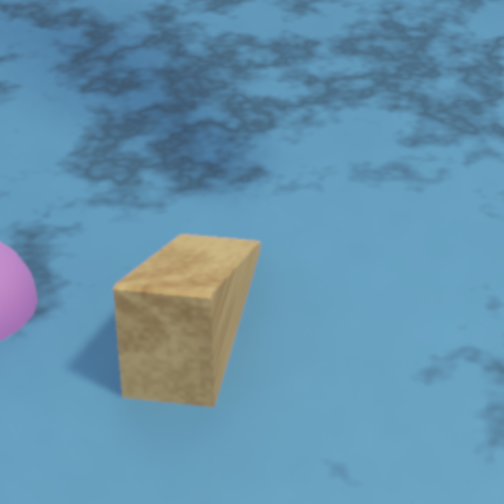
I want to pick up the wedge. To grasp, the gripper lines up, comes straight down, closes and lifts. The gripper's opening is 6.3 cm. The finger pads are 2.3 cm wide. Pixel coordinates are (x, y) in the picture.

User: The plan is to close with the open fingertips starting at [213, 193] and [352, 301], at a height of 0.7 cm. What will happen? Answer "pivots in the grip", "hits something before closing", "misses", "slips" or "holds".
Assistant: slips
